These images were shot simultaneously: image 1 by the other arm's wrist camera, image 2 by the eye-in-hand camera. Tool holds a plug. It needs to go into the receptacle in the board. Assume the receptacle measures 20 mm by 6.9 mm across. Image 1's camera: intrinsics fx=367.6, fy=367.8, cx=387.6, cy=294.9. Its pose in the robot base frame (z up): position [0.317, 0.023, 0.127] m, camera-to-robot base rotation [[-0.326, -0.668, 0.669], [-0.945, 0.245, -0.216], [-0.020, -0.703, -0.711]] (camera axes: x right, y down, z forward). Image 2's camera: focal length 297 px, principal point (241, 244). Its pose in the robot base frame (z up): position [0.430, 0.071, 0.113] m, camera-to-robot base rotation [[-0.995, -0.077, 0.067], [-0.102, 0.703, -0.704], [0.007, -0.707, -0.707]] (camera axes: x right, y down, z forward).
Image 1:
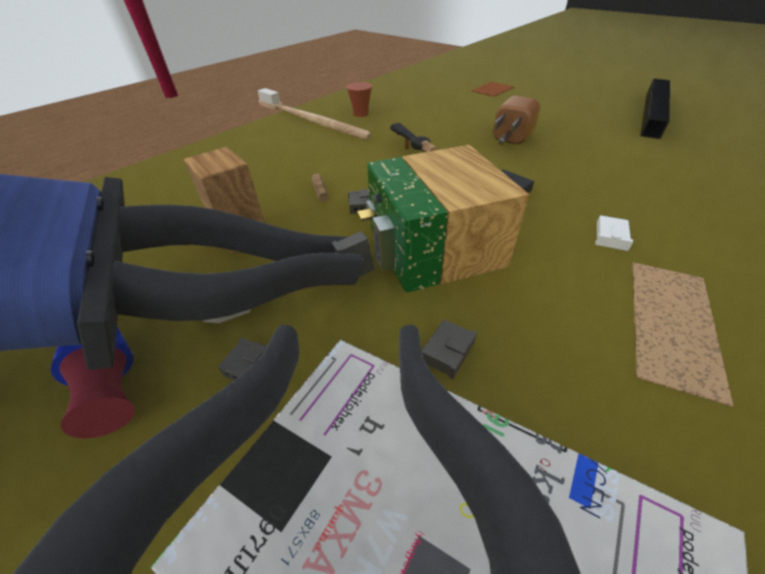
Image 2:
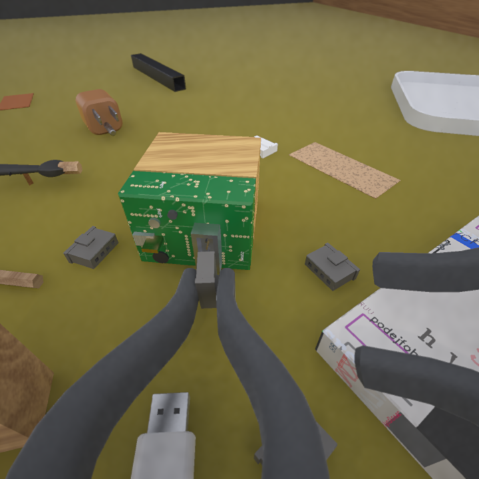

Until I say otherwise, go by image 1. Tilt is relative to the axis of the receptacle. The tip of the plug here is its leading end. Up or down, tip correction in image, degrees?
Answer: Down 11°
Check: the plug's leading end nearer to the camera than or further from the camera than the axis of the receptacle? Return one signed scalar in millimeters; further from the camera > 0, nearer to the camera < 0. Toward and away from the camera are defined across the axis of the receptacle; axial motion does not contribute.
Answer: -1
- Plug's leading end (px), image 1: (368, 251)
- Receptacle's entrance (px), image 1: (377, 245)
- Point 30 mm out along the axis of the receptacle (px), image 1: (316, 259)
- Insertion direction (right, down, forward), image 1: [0.95, -0.25, 0.22]
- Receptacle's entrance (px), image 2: (206, 254)
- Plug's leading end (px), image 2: (208, 264)
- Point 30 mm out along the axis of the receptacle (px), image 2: (191, 314)
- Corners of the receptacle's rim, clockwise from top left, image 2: (196, 237), (212, 239), (215, 270), (200, 268)
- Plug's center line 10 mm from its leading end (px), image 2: (207, 285)
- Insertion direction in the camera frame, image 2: [0.10, -0.70, 0.70]
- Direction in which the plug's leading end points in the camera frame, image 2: [-0.04, -0.79, 0.61]
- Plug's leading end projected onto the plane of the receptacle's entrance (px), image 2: (210, 256)
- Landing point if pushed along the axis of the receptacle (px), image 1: (378, 248)
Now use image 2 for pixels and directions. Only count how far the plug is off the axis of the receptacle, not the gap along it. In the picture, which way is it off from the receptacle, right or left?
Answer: right
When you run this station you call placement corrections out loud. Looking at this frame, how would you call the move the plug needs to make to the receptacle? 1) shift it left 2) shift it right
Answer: 1
